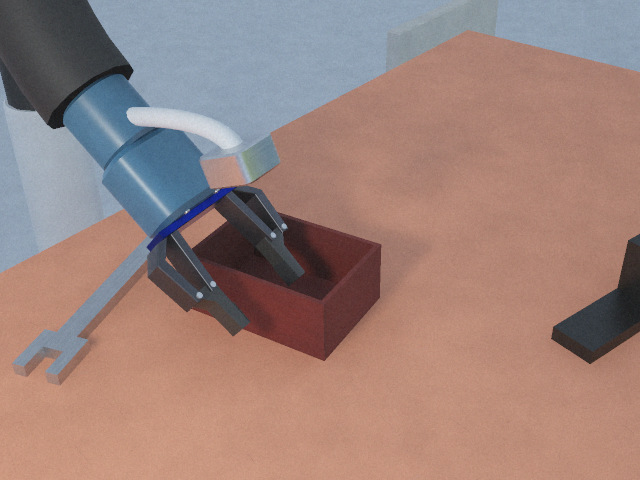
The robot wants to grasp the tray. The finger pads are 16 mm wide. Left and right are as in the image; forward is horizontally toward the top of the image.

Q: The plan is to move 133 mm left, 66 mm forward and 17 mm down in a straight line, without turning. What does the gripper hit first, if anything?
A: The tray
